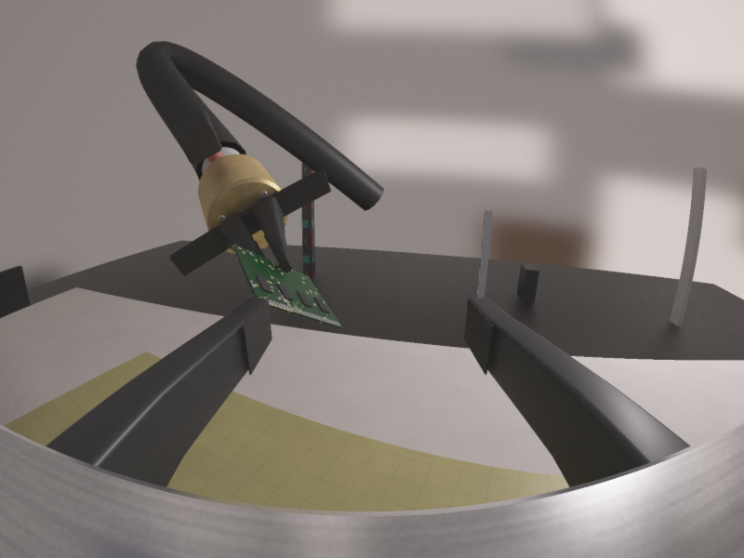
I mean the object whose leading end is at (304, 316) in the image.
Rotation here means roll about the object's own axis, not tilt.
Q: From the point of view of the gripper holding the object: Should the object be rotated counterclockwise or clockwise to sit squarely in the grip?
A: Counterclockwise
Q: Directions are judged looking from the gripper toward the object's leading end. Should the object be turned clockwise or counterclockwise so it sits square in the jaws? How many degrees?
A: 29.6 degrees counterclockwise
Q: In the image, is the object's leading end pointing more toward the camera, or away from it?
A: Toward
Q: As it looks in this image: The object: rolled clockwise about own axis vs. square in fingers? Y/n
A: No
